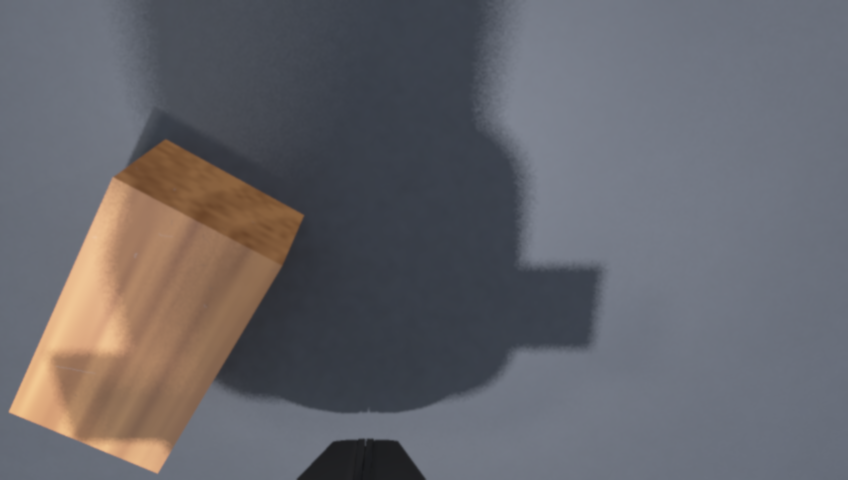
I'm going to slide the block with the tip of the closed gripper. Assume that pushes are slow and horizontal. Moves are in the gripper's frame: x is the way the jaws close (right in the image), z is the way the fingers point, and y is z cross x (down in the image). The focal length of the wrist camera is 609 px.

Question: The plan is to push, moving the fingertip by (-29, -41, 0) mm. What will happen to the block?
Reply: It slides, and turns counterclockwise by about 35° (seen from above).

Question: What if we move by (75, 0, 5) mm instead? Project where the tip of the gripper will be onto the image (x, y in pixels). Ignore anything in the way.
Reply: (719, 428)

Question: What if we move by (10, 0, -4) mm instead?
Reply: (413, 462)
